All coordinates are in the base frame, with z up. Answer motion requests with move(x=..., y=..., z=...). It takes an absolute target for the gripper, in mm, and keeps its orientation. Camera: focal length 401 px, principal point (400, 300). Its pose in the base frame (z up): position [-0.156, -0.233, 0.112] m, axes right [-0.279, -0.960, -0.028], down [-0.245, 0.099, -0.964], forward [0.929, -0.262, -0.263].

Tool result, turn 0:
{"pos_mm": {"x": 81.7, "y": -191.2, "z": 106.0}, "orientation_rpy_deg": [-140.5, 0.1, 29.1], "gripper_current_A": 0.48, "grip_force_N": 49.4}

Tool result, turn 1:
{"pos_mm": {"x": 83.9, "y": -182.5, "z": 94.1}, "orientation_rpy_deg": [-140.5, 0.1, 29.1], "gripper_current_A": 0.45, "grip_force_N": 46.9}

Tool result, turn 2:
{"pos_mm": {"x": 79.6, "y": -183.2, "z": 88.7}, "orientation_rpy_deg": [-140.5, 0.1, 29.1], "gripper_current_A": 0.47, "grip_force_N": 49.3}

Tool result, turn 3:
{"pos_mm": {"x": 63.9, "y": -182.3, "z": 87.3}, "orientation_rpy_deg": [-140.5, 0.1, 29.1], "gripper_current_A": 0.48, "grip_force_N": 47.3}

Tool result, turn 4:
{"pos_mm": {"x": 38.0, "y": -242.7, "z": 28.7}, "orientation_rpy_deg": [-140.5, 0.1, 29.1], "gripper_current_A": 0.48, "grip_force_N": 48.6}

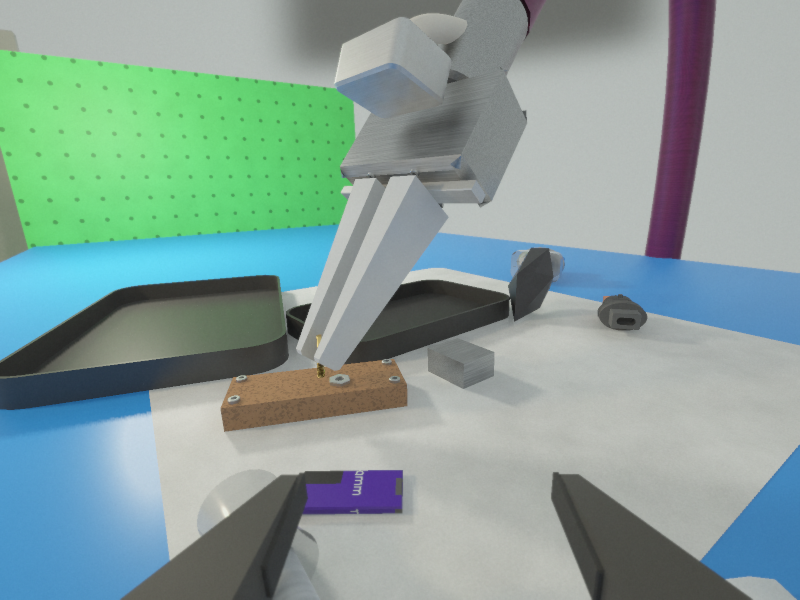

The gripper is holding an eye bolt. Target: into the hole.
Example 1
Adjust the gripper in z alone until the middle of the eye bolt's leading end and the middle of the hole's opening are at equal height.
move(x=38.0, y=-242.7, z=23.9)
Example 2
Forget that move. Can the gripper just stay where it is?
move(x=38.0, y=-242.7, z=28.7)
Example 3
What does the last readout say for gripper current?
0.48 A
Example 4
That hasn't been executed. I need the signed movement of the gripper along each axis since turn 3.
{"x": -25.9, "y": -60.4, "z": -58.6}
